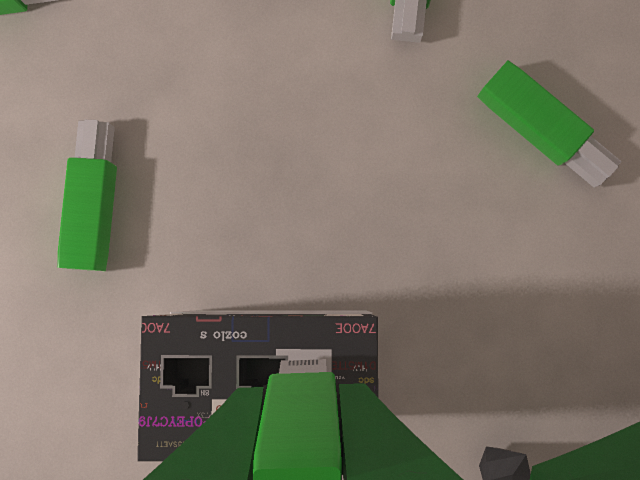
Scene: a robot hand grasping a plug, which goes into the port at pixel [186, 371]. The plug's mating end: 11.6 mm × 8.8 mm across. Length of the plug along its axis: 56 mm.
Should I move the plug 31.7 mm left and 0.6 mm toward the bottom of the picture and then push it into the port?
Not yet. Tilt the plug's back end 15 degrees toward the top of the picture, pivoting on its tip. Then make that move, and slide it straight in.
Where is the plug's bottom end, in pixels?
(303, 371)
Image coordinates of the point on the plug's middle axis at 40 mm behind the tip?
(300, 449)
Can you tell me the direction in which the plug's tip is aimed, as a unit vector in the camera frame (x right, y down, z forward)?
[-0.01, -0.17, 0.99]
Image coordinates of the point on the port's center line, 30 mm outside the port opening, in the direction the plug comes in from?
(153, 387)
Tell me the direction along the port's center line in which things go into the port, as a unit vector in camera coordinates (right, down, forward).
[0.02, 0.10, 0.99]
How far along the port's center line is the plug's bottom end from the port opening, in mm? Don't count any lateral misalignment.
Can't tell exactly from nearly end-on: probably 0 to 17 mm. A look from the side would help.
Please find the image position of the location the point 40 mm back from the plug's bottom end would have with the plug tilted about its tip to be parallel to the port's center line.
(293, 395)
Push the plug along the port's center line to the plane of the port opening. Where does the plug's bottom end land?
(304, 369)
